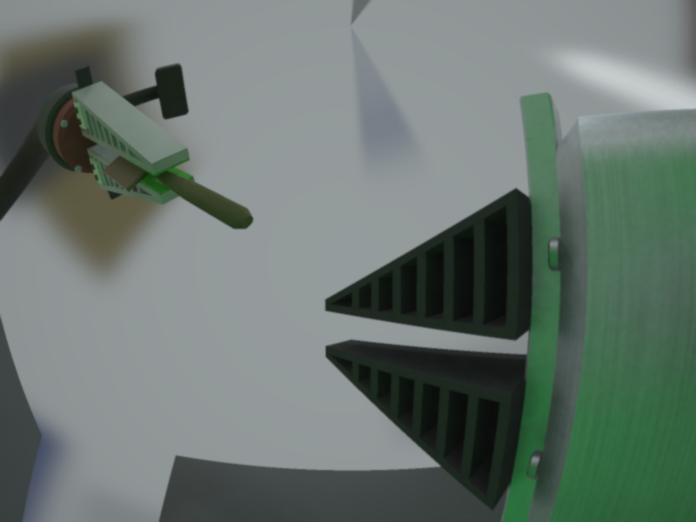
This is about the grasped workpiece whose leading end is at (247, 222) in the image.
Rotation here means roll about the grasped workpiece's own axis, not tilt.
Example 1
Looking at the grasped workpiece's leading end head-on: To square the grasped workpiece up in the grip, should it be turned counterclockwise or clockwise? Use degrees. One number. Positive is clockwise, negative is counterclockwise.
18
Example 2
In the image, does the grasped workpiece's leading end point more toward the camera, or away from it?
toward
